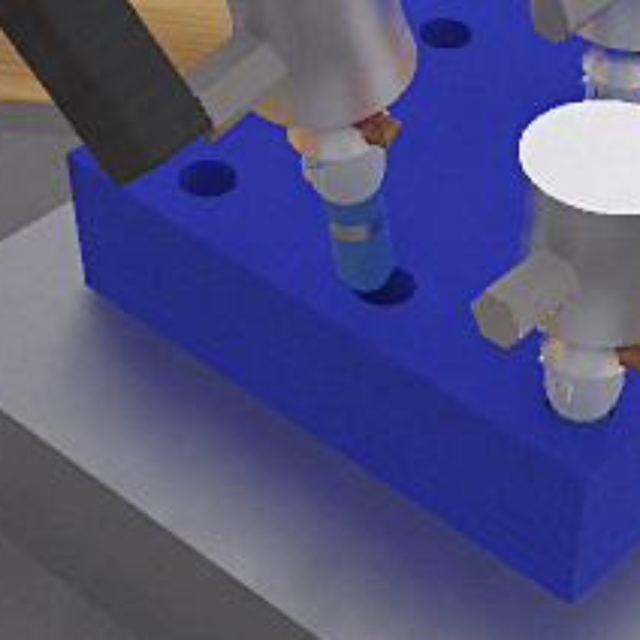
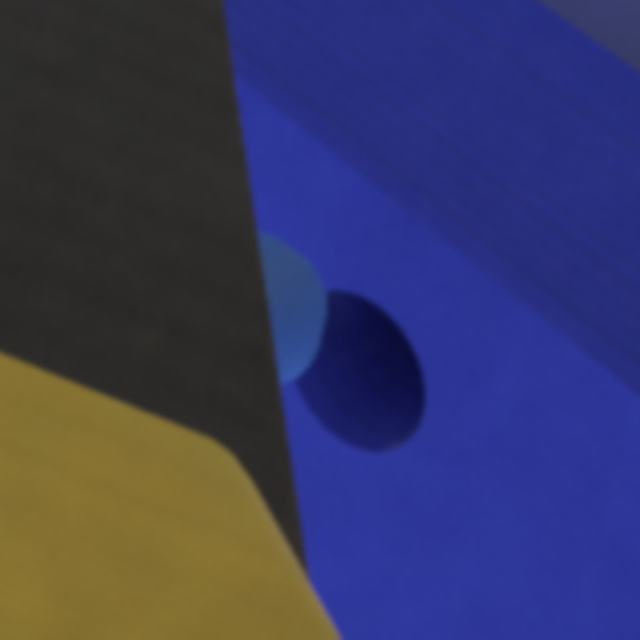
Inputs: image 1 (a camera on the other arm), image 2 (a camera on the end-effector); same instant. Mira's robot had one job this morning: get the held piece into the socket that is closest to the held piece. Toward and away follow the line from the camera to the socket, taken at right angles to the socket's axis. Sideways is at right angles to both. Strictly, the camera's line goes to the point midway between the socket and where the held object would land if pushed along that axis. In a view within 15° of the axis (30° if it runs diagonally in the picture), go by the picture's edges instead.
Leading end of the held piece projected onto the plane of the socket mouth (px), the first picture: (367, 314)
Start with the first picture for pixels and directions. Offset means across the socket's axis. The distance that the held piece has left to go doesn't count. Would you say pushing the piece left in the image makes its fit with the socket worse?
Yes
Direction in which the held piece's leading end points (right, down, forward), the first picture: [0.08, 0.52, 0.85]
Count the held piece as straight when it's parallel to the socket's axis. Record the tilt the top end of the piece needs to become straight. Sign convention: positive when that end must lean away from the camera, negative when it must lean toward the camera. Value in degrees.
8°
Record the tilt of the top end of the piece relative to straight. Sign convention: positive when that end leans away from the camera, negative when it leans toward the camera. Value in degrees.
-8°
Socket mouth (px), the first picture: (384, 285)
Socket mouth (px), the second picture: (355, 371)
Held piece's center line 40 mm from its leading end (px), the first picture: (324, 56)
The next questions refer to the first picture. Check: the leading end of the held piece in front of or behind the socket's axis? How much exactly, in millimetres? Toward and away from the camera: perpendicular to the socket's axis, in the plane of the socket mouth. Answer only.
In front, 6.6 mm
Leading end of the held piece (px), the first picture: (367, 276)
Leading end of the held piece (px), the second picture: (281, 298)
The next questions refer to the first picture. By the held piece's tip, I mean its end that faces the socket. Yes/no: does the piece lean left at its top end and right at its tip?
yes
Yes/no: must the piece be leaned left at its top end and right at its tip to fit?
no
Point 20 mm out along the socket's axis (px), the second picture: (125, 509)
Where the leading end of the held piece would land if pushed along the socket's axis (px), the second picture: (357, 256)
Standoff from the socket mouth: 7.1 mm
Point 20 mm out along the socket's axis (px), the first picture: (385, 174)
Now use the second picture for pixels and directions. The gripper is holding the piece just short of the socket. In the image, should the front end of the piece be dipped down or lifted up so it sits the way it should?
up
